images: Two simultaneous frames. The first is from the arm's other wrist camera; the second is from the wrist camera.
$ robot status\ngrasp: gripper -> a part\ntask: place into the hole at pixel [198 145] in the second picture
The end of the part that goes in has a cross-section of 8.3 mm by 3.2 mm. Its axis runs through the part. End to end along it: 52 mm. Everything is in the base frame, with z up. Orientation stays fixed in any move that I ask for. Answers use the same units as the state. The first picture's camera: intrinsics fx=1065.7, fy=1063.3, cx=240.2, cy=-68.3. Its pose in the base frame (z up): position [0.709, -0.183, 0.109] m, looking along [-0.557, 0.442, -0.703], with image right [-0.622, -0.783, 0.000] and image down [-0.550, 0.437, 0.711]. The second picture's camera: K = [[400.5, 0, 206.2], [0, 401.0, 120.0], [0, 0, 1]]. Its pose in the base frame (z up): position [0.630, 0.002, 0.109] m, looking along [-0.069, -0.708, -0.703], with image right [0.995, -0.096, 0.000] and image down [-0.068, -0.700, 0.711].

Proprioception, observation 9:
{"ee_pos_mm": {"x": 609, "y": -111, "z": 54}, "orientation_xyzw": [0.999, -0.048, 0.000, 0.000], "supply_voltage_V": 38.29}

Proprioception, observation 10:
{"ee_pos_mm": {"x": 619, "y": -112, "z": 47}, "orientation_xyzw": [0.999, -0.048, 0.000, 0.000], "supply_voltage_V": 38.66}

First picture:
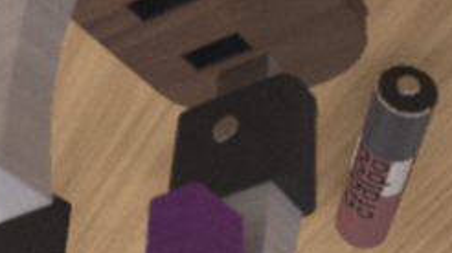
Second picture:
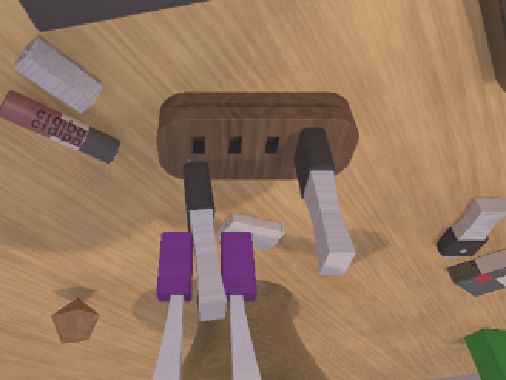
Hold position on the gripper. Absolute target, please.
{"x": 619, "y": -112, "z": 47}
